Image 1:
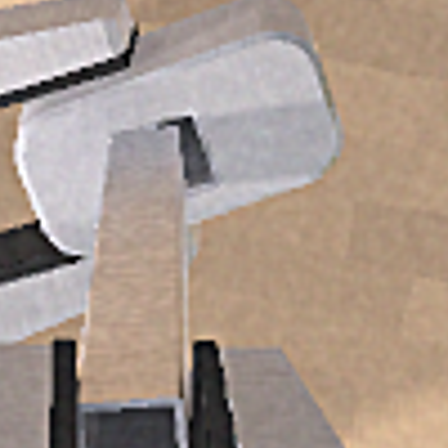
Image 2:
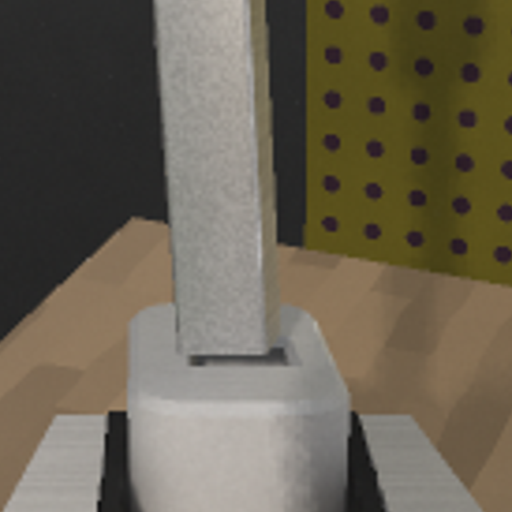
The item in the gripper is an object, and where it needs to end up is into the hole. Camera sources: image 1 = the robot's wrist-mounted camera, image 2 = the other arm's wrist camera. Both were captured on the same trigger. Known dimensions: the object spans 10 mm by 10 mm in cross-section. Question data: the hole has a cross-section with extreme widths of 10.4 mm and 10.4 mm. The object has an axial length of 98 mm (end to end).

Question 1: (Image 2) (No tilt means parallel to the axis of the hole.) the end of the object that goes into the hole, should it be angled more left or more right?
left
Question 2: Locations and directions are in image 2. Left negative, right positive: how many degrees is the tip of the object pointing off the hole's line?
4°
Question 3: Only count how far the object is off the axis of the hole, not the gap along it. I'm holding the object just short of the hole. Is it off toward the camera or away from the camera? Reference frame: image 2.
It's off toward the camera.
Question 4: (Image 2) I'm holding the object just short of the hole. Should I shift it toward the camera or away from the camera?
I should shift it away from the camera.
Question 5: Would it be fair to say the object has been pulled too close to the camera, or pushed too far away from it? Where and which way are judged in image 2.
pulled
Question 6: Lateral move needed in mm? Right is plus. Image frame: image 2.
1.3 mm
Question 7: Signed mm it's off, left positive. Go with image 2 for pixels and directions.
1.3 mm
